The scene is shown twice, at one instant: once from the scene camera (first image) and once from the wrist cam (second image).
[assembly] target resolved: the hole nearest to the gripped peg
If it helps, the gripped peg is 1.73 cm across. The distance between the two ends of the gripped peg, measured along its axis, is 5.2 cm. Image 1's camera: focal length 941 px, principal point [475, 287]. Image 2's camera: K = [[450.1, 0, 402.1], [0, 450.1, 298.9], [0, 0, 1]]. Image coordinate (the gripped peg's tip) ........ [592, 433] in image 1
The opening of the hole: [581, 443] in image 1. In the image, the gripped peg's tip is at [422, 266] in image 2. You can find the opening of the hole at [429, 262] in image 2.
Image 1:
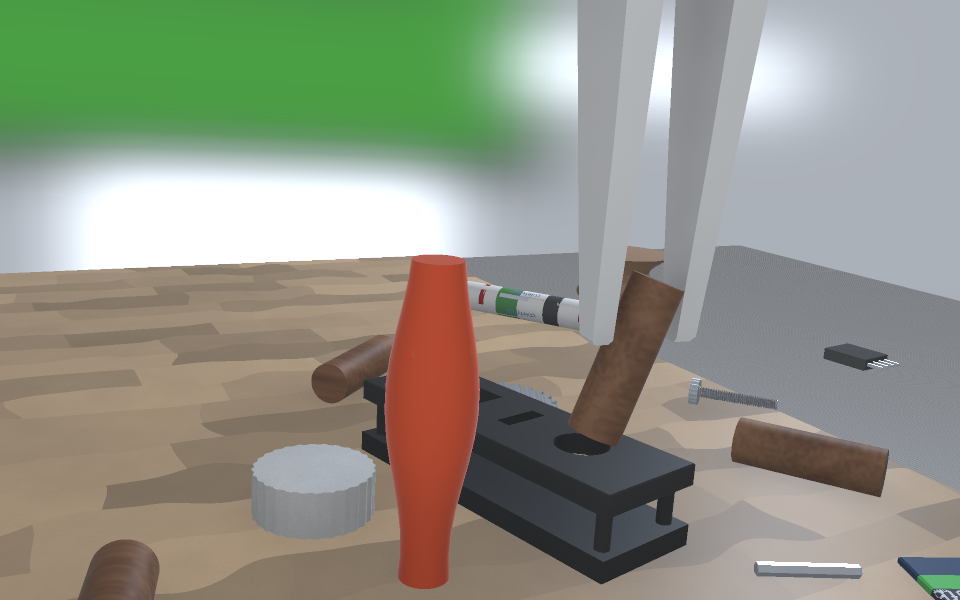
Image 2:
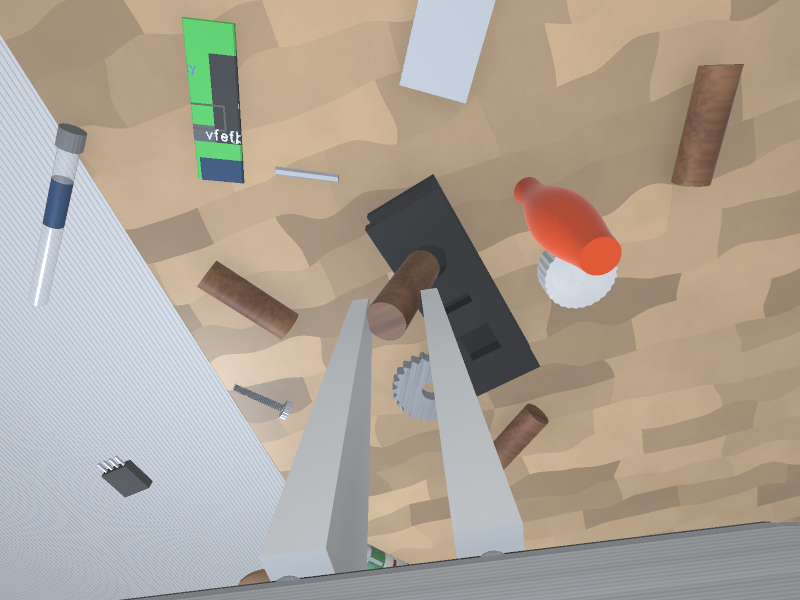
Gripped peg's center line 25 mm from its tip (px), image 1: [623, 361]
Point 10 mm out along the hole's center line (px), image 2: [431, 270]
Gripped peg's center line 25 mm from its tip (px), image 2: [406, 290]
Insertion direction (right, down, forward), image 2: [-0.03, -0.46, 0.89]
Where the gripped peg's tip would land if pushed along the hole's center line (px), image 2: [421, 264]
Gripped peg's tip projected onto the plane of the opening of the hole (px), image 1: [592, 442]
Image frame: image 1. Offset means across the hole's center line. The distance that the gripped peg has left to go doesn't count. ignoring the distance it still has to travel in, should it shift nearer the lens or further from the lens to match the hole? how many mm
nearer the lens, 2.2 mm
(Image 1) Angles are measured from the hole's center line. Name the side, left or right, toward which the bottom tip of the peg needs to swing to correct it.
right
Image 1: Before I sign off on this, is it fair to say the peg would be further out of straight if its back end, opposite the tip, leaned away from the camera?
Yes
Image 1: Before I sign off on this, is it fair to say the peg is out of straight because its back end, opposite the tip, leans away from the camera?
Yes
